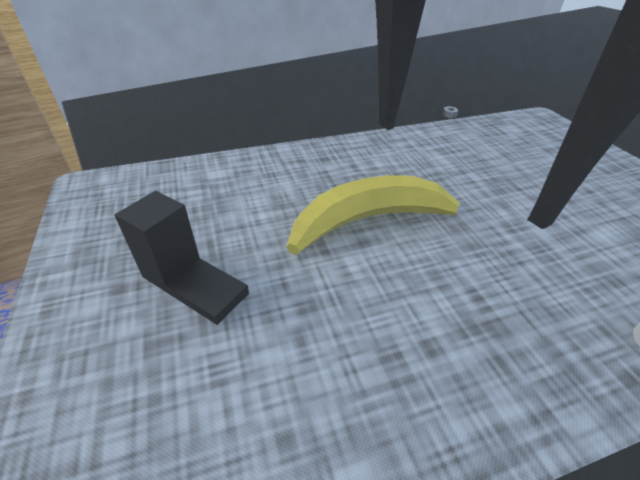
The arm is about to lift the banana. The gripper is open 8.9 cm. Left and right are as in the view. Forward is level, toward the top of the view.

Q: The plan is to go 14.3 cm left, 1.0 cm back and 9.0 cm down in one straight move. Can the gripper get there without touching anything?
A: No.
